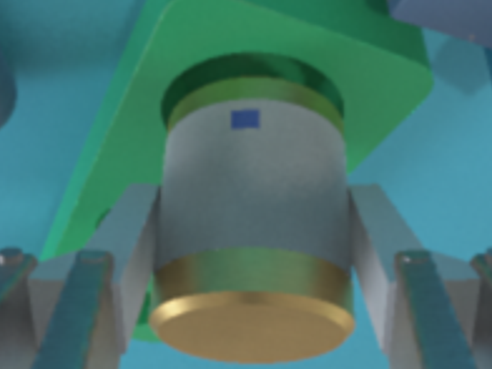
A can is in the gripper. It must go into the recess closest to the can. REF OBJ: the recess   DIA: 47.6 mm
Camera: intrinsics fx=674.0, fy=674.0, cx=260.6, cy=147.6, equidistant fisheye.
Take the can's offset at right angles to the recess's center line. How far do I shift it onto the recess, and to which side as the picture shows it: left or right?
1.0 mm to the left

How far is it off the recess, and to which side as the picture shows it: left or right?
1.0 mm to the right
